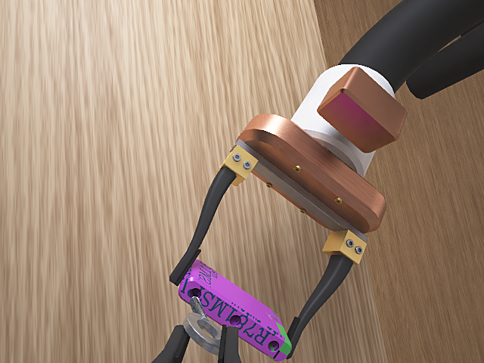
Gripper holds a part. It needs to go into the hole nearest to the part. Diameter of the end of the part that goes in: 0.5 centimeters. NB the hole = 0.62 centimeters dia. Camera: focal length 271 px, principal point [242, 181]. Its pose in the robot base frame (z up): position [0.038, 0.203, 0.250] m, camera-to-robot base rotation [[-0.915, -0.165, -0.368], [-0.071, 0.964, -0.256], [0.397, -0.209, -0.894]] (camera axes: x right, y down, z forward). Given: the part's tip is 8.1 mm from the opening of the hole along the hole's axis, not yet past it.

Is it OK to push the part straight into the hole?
Not yet. Tilt the part's tail end 14° left, pivoting on its tip. Then slide it straight in.

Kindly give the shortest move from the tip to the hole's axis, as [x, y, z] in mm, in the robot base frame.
[-0.1, 0.2, 0.0]

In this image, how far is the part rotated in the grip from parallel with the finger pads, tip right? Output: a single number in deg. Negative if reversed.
-20

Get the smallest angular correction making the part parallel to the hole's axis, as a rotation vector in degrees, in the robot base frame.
[-1, 13, -4]

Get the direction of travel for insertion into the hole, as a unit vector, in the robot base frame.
[-0.25, -0.29, -0.92]
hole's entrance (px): [195, 294]
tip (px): [194, 301]
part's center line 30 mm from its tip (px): [208, 337]
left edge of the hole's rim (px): [189, 293]
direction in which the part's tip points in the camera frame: [-0.35, -0.06, 0.94]
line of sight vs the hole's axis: 25°
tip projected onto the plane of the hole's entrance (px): [195, 293]
